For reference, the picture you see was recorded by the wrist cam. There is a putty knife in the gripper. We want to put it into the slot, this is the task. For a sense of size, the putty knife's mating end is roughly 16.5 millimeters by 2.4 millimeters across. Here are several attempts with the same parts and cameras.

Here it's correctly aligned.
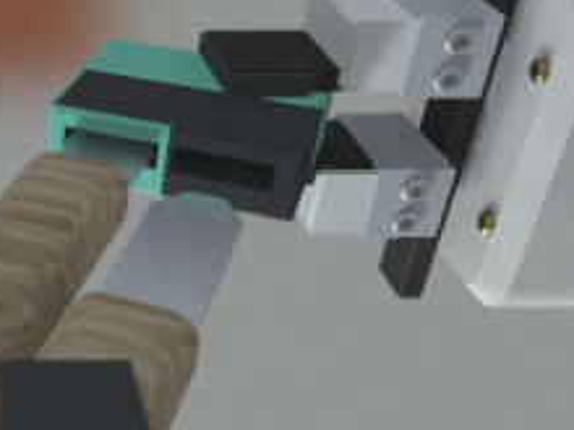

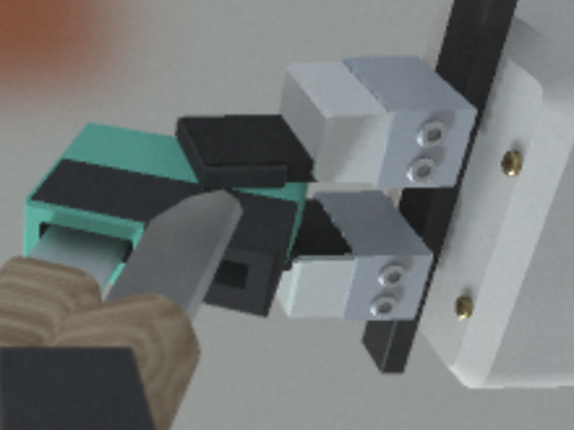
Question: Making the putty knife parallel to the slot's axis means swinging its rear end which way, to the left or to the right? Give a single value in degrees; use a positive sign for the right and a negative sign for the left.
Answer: 0
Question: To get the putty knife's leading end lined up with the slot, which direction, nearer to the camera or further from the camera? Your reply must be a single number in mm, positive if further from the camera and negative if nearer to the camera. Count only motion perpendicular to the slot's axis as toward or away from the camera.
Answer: +15.8
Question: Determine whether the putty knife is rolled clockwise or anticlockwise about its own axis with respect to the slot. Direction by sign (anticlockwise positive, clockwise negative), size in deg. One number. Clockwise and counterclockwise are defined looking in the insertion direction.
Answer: +27
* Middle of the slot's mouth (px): (195, 266)
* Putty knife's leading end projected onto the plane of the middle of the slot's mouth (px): (207, 192)
